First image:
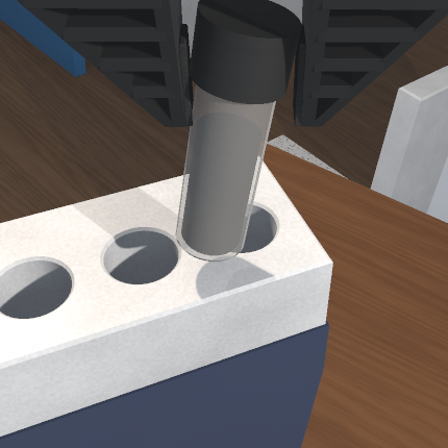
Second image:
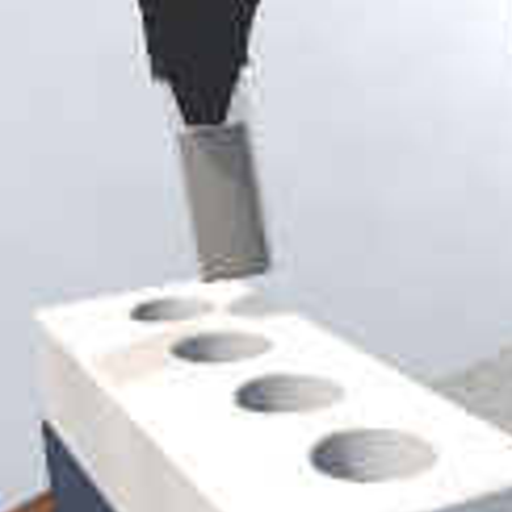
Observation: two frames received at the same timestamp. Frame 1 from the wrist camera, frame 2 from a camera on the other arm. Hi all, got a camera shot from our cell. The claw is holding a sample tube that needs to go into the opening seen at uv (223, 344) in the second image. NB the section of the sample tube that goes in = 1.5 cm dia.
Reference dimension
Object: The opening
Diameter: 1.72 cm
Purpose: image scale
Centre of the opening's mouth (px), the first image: [141, 254]
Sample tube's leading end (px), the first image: [209, 241]
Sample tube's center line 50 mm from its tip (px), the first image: [250, 15]
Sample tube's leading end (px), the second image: [237, 275]
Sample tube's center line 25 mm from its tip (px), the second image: [214, 143]
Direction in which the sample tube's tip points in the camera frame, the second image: [0.17, 0.98, 0.12]
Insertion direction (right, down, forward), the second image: [0.06, 0.95, 0.30]
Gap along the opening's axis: 7.8 mm
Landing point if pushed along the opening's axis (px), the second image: [239, 313]
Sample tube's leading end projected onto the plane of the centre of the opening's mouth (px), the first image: [211, 265]
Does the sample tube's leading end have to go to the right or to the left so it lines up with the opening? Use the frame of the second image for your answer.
Left
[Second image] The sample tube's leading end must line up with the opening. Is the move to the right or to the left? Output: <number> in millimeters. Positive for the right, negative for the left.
-3.4
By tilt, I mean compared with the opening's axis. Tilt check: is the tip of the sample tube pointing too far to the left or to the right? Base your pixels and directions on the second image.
right
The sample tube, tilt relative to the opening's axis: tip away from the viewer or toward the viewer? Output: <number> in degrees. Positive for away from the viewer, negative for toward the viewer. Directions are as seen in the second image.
-10
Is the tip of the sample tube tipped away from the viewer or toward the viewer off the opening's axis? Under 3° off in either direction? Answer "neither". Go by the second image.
Toward
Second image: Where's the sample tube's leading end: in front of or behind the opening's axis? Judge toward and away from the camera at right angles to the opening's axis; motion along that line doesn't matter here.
Behind
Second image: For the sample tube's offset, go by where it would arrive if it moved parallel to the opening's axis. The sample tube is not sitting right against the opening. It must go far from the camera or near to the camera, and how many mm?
Near to the camera, by 16.2 mm.
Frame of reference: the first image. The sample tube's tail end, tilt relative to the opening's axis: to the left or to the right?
Right
